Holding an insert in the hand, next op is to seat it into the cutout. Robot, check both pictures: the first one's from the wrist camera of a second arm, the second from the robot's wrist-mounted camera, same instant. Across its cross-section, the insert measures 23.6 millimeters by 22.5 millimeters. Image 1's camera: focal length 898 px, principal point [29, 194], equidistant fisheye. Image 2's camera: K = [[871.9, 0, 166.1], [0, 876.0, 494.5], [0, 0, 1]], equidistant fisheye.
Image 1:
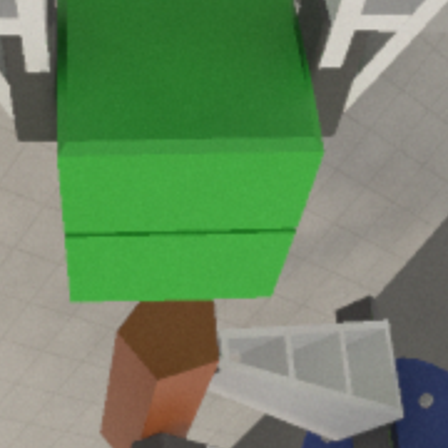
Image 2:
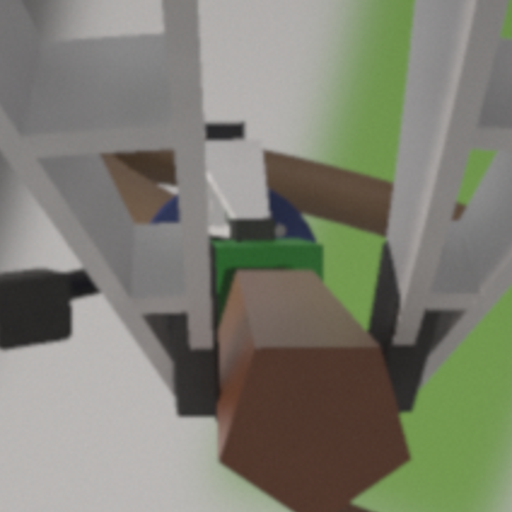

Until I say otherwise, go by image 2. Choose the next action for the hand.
Swing the insert's back end 2° right and 3° up in the image, pivoting on its tip. Move the insert 2 mm right and 4 mm down in the image. Then guide it straight in.
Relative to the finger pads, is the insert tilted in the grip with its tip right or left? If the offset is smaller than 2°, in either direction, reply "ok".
ok
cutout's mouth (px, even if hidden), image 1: [166, 215]
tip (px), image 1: [172, 330]
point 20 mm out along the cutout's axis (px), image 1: [161, 267]
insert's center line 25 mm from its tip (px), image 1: [159, 374]
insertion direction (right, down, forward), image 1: [-0.08, -0.52, -0.85]
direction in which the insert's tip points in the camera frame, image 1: [-0.02, -0.56, -0.83]
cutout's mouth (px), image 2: [260, 313]
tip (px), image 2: [275, 321]
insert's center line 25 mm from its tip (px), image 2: [285, 348]
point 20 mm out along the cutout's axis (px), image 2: [269, 323]
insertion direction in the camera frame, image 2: [0.01, -0.32, 0.95]
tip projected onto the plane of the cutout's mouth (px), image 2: [252, 297]
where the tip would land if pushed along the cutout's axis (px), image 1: [189, 224]
